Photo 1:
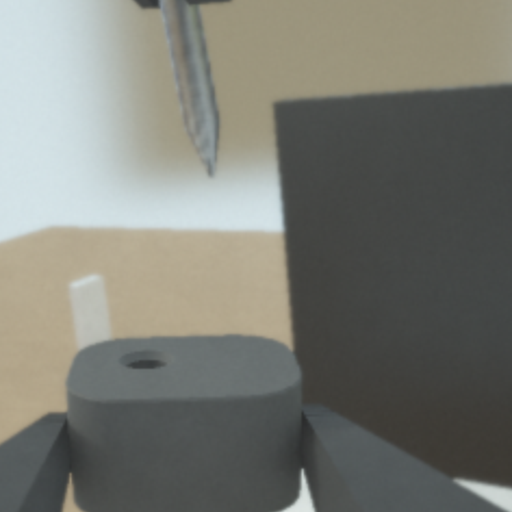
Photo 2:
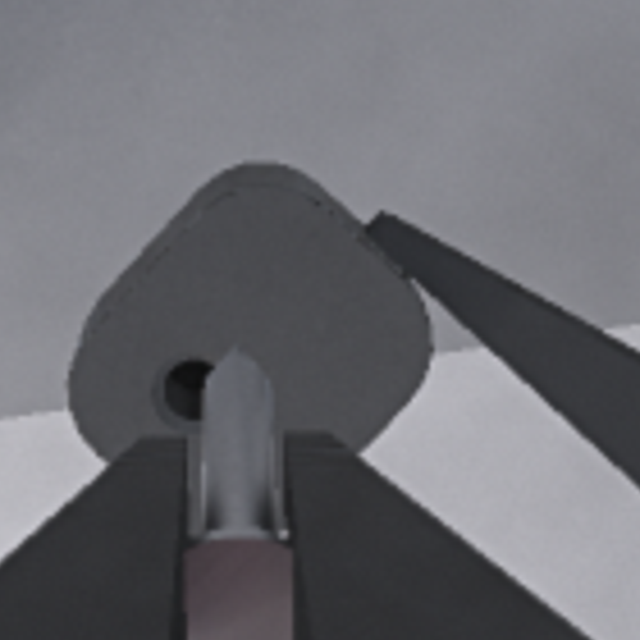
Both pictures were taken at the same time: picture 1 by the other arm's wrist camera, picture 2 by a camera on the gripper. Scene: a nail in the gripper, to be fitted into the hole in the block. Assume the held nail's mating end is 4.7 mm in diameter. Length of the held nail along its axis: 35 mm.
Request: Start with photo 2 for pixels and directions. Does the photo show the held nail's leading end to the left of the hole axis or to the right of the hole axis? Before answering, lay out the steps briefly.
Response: Tip at [237, 347], hole at [194, 392]
Gap along the axis ≈ 23.6 mm
Pushed straight in, it lands at [235, 286]
Its miss has a component of 40.6 px to the right
Scale that way ≈ 11.46 px/mm
Offset = 40.6 / 11.46 = 3.5 mm
Answer: Right

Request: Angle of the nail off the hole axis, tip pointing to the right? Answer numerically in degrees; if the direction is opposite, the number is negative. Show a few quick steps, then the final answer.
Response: Tip at [237, 347]
30 mm back along its center line: [239, 566]
If it were straight, that would be at [242, 462]
The difference has a component of 2.8 px to the left
At about 16.95 px/mm, that's 2.8 / 16.95 = 0.2 mm
Its tail end leans asin(0.2 / 30) = 0° that way
Answer: 0

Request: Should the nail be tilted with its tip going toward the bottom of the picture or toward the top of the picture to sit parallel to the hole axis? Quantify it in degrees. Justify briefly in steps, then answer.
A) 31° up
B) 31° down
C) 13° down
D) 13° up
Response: Tip at [237, 347]
30 mm back along its center line: [239, 566]
If it were straight, that would be at [242, 462]
The difference has a component of 107.7 px toward the bottom of the picture
At about 16.32 px/mm, that's 107.7 / 16.32 = 6.6 mm
Its tail end leans asin(6.6 / 30) = 13° that way, so its tip points toward the top of the picture
Answer: C

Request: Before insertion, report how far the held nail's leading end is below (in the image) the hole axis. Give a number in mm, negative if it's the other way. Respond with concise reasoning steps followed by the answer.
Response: Tip at [237, 347], hole at [194, 392]
Gap along the axis ≈ 23.6 mm
Pushed straight in, it lands at [235, 286]
Its miss has a component of 106.0 px toward the top of the picture
Scale that way ≈ 11.2 px/mm
Offset = 106.0 / 11.2 = 9.5 mm
Answer: -9.5
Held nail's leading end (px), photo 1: [212, 177]
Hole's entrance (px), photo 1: [146, 359]
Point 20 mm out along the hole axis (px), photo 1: [140, 211]
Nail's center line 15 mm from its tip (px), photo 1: [190, 62]
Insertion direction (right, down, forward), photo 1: [0.03, 0.96, 0.26]
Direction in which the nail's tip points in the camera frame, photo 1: [0.19, 0.90, 0.39]
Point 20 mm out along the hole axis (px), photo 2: [191, 457]
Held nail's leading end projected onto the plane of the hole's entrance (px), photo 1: [215, 348]

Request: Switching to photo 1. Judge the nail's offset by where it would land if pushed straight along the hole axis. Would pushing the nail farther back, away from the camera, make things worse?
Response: Yes

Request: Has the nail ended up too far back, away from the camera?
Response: Yes
